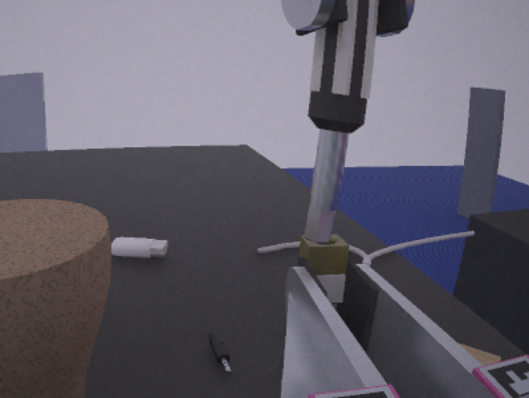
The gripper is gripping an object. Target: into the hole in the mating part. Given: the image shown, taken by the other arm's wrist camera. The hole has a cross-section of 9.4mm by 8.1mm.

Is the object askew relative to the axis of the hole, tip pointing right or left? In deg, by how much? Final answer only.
5.9 degrees left
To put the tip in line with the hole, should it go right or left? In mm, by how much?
2.5 mm right
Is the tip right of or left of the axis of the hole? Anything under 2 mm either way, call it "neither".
left
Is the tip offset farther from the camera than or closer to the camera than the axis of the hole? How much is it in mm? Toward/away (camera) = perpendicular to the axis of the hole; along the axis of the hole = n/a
33.5 mm closer
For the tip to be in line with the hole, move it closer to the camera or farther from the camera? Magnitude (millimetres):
33.5 mm farther
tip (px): x=316, y=239
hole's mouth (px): x=324, y=240
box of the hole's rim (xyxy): [312, 236, 335, 243]
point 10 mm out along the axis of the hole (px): x=326, y=214
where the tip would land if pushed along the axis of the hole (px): x=313, y=273
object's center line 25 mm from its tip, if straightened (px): x=322, y=154
